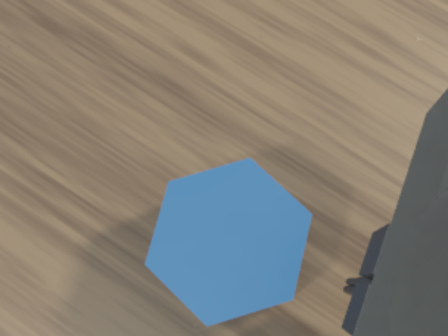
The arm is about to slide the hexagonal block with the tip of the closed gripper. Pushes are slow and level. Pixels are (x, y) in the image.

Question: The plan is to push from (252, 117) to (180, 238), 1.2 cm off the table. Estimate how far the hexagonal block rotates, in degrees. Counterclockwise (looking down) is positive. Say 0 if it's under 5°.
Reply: 25
